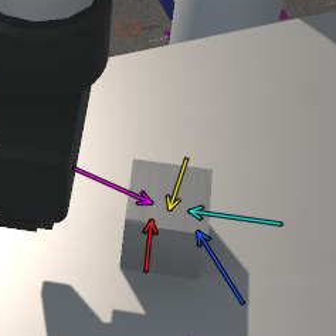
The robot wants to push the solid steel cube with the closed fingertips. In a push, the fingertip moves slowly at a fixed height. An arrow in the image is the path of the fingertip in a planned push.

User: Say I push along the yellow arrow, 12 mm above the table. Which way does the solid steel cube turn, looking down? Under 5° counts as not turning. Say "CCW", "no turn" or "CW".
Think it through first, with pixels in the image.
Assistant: The push goes from (186, 159) to (169, 209).
In the image, it goes mostly down.
The center of mass is at (165, 219). Projected to the push's height, it's at (163, 230).
The push's line passes through the center of mass.
Pushing down, through the center of mass, slides it with almost no turn.
Answer: no turn
